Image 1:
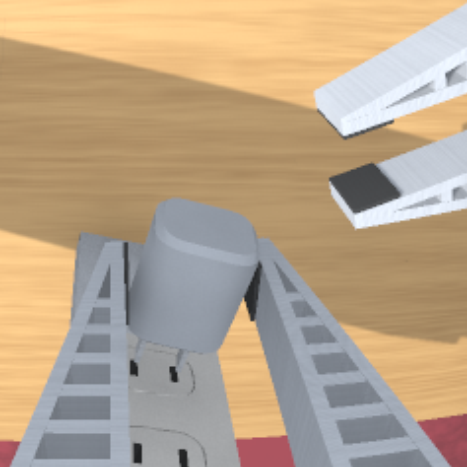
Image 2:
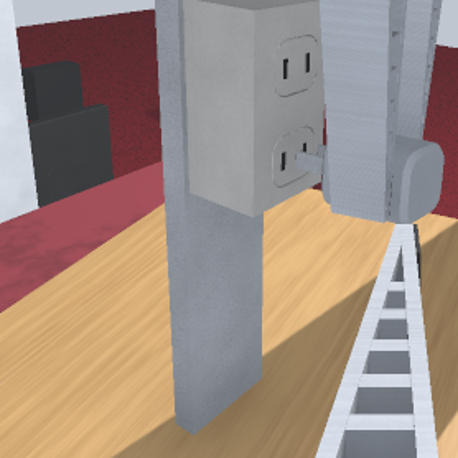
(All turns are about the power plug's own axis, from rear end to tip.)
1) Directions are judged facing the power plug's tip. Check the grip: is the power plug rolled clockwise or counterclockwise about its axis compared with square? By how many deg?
counterclockwise, 6°

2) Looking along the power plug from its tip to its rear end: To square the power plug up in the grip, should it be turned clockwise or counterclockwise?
clockwise

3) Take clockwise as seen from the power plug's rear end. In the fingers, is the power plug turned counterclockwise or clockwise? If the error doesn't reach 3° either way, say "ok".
clockwise
